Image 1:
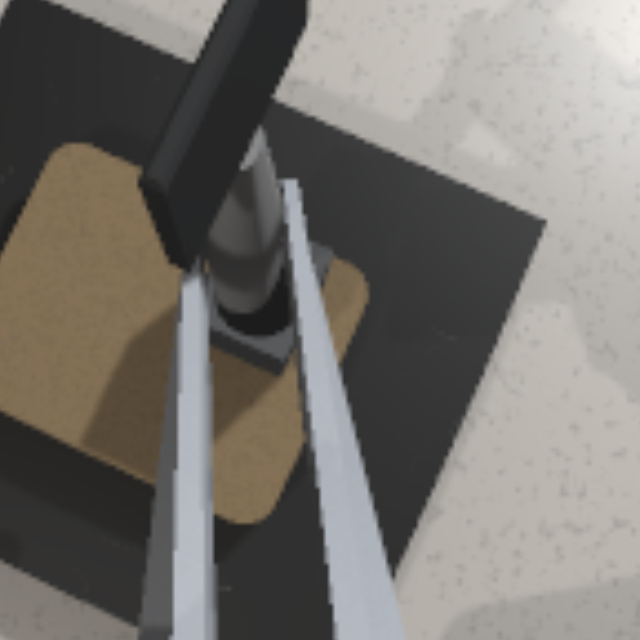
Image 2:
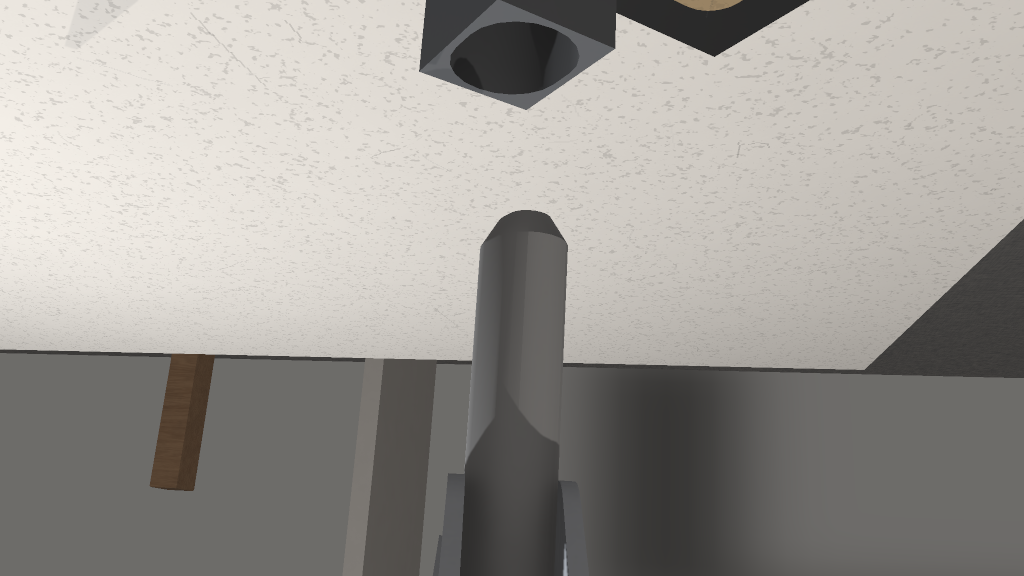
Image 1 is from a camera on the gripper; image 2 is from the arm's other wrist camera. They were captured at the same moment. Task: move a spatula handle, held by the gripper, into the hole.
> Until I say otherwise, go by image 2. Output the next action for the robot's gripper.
Shift the spatula handle 3 mm to the left. Then push it straight in.

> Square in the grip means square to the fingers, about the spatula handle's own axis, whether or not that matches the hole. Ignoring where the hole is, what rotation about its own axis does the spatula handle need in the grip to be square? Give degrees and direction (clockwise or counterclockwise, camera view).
28° counterclockwise

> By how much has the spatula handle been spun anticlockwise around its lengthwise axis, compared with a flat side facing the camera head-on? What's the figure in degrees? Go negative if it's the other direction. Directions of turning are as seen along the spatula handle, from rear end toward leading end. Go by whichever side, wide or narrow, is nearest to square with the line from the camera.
-32
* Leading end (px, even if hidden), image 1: [247, 278]
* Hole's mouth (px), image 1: [262, 284]
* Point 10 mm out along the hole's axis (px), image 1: [262, 276]
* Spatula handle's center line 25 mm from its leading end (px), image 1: [245, 253]
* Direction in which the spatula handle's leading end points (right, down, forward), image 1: [0.01, 0.26, 0.96]
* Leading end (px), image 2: [524, 220]
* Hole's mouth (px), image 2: [513, 60]
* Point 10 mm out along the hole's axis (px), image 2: [509, 121]
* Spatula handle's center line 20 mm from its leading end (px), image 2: [516, 362]
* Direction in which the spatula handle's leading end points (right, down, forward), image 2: [0.06, -0.96, 0.29]
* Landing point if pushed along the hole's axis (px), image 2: [534, 52]
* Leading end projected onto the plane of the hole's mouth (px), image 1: [248, 299]

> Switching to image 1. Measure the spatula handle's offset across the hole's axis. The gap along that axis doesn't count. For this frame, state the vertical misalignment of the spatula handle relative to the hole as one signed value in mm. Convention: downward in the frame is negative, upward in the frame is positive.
-3 mm

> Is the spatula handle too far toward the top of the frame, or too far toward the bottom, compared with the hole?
Too far toward the bottom
